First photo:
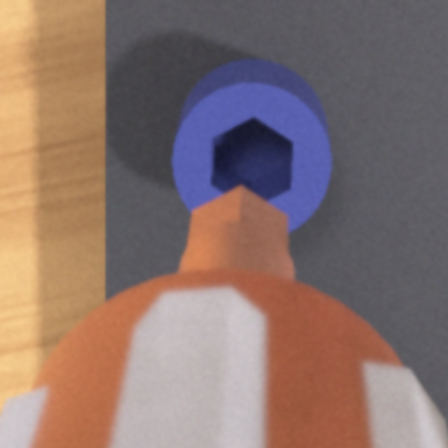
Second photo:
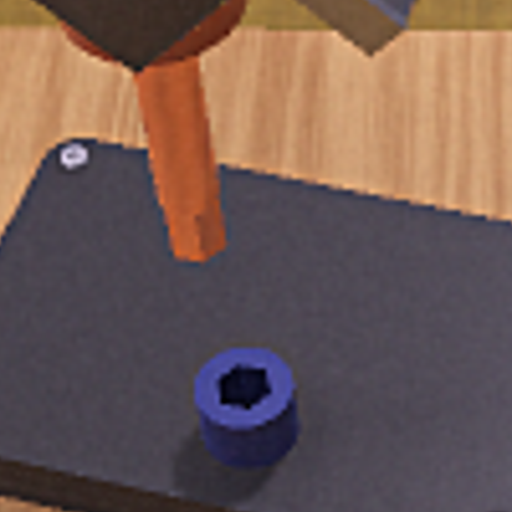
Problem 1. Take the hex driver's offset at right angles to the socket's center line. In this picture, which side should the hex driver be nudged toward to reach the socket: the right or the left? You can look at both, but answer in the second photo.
It should be nudged toward the right.
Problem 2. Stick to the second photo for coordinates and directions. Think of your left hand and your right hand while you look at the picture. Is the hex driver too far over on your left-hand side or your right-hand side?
It's too far over on the left-hand side.
